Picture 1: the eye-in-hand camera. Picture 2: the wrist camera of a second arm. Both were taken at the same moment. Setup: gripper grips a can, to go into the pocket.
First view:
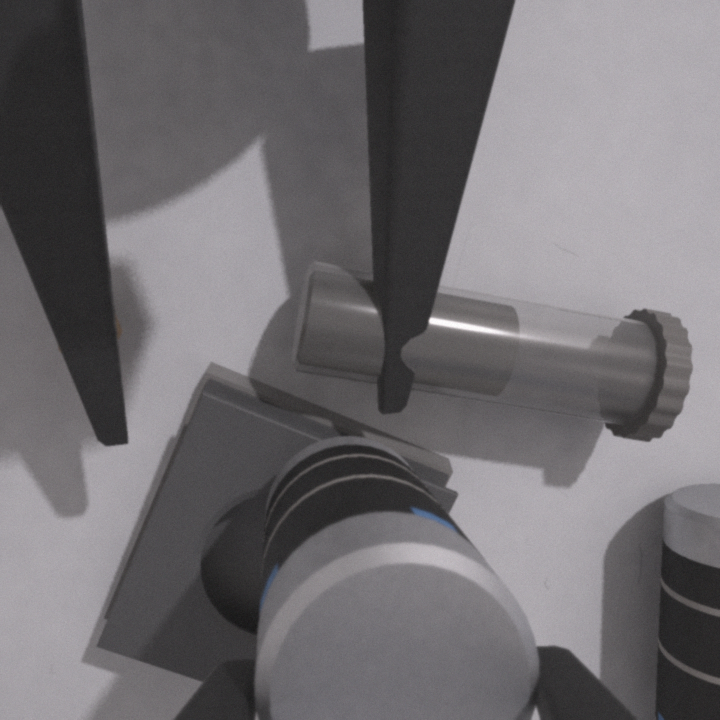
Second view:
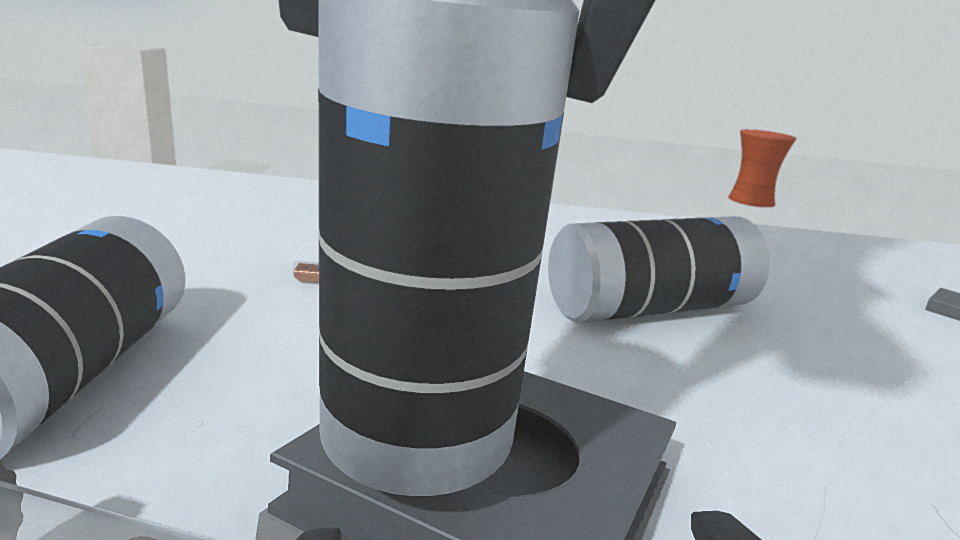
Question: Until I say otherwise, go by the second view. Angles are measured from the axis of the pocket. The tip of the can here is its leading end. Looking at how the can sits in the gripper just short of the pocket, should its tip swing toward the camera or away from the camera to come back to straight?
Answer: Its tip should swing 8° toward the camera.
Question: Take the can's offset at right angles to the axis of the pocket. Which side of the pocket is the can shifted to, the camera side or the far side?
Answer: The camera side, 19.1 mm.
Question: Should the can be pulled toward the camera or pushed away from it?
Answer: pushed
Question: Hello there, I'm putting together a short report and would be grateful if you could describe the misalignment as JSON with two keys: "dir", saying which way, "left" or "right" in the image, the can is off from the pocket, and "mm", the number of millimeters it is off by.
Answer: {"dir": "left", "mm": 16.2}
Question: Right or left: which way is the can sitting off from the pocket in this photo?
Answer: left
